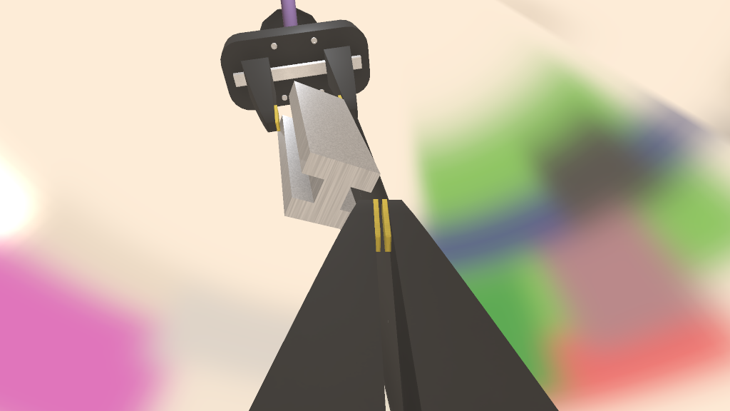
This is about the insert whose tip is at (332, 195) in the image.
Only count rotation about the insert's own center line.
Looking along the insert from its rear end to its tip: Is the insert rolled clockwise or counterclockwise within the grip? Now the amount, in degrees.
Counterclockwise, 29°
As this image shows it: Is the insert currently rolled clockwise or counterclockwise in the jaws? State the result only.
Clockwise
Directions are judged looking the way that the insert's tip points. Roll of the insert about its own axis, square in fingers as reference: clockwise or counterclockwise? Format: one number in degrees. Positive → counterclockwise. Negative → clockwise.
29
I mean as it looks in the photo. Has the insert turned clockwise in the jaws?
Yes
